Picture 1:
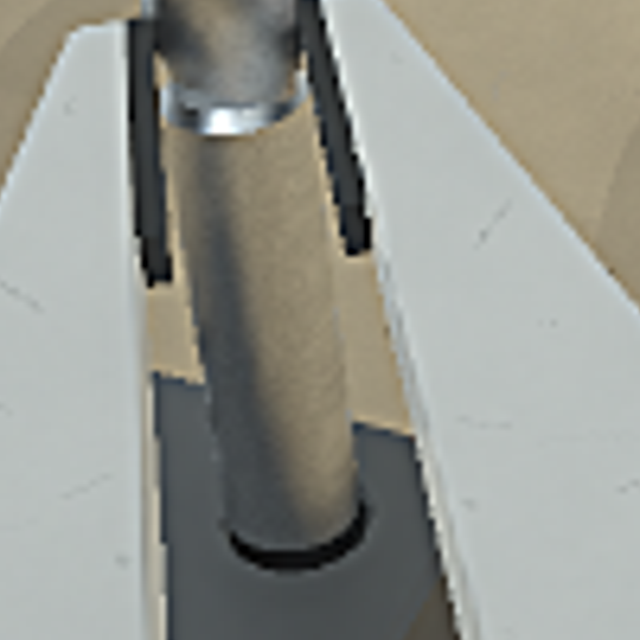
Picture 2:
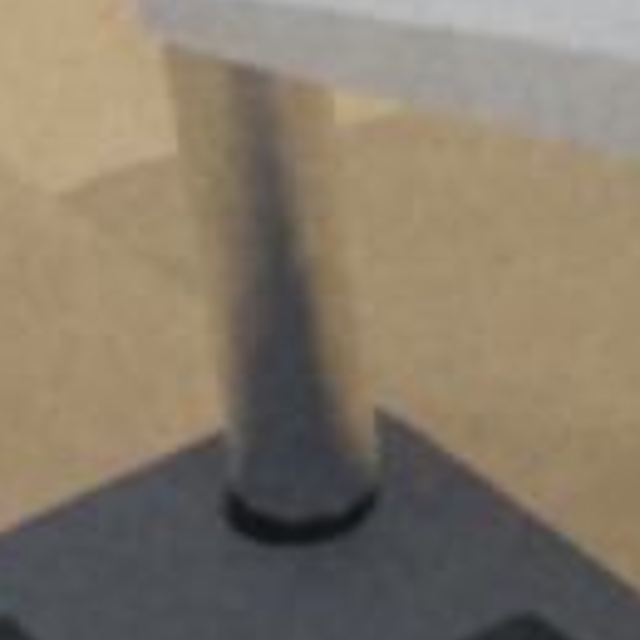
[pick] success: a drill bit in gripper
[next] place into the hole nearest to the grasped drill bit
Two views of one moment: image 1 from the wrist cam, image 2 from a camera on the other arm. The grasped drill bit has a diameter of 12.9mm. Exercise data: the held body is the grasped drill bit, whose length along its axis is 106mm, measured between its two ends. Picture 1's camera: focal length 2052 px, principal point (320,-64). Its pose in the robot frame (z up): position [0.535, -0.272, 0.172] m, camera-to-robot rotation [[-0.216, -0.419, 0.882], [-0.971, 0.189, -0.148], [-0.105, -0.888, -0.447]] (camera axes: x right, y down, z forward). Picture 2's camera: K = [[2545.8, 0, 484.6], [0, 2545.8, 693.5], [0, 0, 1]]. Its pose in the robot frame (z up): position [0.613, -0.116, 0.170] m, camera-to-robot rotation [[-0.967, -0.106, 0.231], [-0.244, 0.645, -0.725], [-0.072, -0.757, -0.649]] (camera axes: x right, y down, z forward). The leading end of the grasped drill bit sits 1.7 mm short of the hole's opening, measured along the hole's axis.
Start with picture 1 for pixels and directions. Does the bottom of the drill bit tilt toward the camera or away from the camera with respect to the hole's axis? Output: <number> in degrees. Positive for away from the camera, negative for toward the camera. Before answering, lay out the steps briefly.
Bottom at (293,512)
50 mm back along its center line: (227,54)
If it were straight, that would be at (227,54)
The difference has a component of 0.0 px away from the camera
At about 5.92 px/mm, that's 0.0 / 5.92 = 0.0 mm
Its upper end leans asin(0.0 / 50) = 0° that way
Answer: 0
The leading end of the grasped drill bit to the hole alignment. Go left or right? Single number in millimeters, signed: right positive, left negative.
0.3
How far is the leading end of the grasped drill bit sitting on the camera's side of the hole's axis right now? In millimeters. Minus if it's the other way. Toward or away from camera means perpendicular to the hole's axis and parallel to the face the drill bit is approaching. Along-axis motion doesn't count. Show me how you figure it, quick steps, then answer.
Picture 1: bottom at (293,512), hole at (297,516)
Picture 2: bottom at (308,486), hole at (299,498)
Let g be the gap along the axis, d the offset away from picture 1's camera, and s the offset to the right in picture 1
s ≈ -0.3 mm
In picture 1 it looks 0.4 mm out along the axis: 0.74 g + 0.67 d = 0.4
In picture 2 it looks 1.0 mm across the axis (right is positive): -0.88 d + 0.48 s = 1.0
Solving: g = 1.7 mm, d = -1.3 mm
Answer: 1.3
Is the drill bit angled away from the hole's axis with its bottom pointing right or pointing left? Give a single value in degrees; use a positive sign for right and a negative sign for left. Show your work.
Bottom at (293,512)
50 mm back along its center line: (227,54)
If it were straight, that would be at (227,54)
The difference has a component of 0.0 px right
At about 12.02 px/mm, that's 0.0 / 12.02 = 0.0 mm
Its upper end leans asin(0.0 / 50) = 0° that way
Answer: 0
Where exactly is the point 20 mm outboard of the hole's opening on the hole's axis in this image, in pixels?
(273,348)
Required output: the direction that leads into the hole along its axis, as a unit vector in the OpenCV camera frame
[0.10, 0.89, 0.45]
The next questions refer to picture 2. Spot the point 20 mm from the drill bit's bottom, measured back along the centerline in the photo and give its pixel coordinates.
(280,293)
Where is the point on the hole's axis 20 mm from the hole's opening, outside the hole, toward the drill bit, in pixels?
(271,307)
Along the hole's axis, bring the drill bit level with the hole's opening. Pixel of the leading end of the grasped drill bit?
(311,502)
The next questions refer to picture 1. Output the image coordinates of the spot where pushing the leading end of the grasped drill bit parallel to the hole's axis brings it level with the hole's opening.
(296,526)
